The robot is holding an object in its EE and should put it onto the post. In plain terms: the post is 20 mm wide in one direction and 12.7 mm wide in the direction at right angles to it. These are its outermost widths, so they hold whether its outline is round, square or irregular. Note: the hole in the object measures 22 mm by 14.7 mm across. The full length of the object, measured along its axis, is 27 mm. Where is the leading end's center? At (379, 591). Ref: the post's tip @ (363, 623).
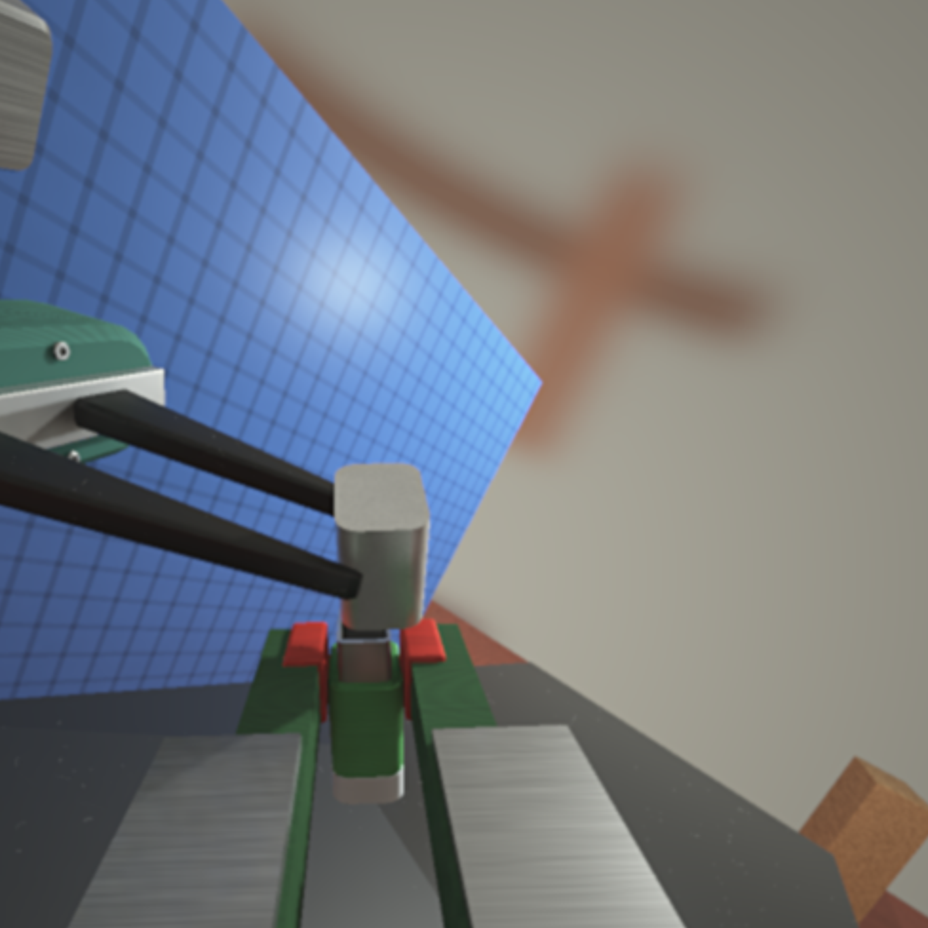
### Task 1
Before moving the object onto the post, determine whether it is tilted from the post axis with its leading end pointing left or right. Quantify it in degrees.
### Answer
Left, 1°
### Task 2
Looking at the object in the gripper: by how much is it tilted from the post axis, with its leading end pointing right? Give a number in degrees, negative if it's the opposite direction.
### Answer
-1
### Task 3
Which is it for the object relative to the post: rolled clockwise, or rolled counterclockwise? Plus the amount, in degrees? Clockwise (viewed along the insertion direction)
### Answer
Counterclockwise, 1°
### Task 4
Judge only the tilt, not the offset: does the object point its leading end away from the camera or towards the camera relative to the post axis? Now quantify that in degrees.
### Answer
Away, 20°
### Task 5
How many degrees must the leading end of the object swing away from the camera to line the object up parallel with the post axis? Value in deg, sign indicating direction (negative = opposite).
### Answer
-20
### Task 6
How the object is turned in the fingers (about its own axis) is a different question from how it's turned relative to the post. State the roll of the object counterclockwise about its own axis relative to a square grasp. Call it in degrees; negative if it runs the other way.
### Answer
24
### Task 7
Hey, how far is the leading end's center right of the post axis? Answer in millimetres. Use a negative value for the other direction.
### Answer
4.0
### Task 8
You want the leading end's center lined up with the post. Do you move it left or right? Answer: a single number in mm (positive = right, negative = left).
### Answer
-4.0
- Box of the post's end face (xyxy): [336, 605, 391, 643]
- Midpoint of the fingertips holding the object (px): (386, 555)
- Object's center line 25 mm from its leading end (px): (379, 503)
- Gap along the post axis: 8.4 mm
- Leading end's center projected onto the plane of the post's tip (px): (379, 622)
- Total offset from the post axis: 4.0 mm
